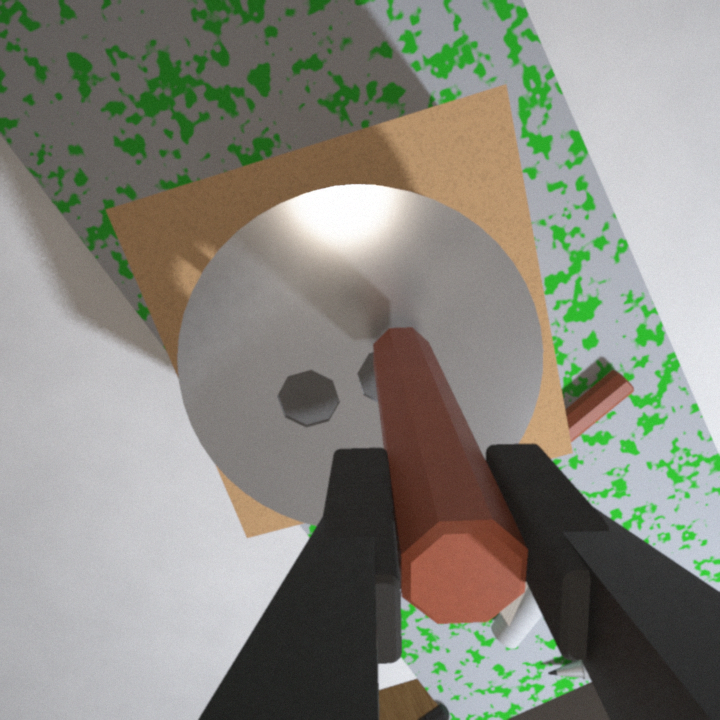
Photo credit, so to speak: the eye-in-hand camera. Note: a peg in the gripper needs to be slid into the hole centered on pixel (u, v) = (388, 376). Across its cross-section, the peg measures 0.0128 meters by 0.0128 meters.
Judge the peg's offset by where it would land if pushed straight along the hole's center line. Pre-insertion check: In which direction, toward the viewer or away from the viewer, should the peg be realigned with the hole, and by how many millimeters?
Away from the viewer, 7.7 mm
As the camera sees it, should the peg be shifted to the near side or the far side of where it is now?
the far side
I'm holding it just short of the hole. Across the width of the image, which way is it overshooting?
To the right.
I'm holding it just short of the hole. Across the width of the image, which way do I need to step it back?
To the left.
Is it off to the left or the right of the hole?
right
